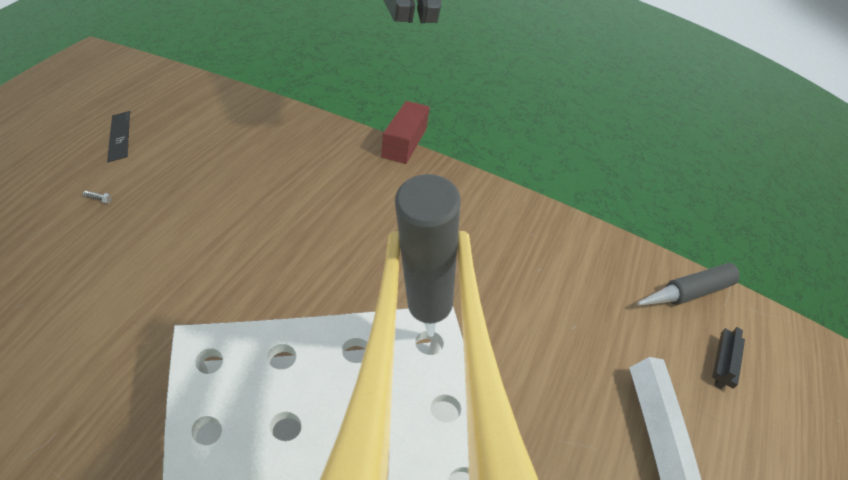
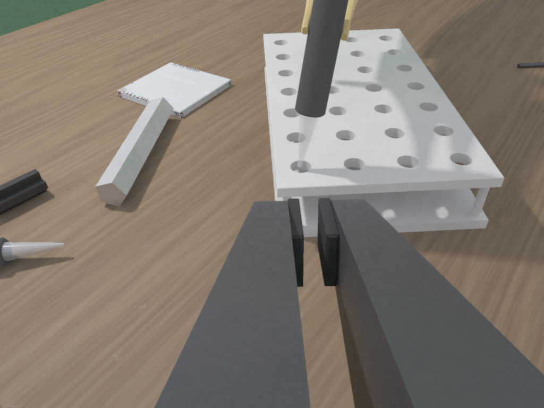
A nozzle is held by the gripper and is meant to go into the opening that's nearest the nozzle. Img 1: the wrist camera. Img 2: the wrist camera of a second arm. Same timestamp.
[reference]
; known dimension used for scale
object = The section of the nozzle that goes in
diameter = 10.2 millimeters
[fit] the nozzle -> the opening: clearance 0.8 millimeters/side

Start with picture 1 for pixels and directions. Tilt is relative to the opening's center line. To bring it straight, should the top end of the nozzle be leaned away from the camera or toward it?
Lean it 14 degrees away from the camera.
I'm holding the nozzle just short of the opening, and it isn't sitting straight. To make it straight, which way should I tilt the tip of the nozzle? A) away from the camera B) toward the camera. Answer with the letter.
B
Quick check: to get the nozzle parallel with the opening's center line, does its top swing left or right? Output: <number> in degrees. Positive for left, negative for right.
-5
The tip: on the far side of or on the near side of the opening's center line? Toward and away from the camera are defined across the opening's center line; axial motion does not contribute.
far side
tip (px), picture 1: (431, 334)
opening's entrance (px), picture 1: (429, 342)
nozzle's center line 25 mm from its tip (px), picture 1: (430, 309)
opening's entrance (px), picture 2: (300, 166)
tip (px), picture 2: (299, 166)
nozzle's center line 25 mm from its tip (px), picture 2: (307, 122)
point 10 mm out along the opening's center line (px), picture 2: (301, 151)
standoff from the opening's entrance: 2.0 mm
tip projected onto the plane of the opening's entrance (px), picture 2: (299, 169)
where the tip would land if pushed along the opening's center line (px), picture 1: (430, 336)
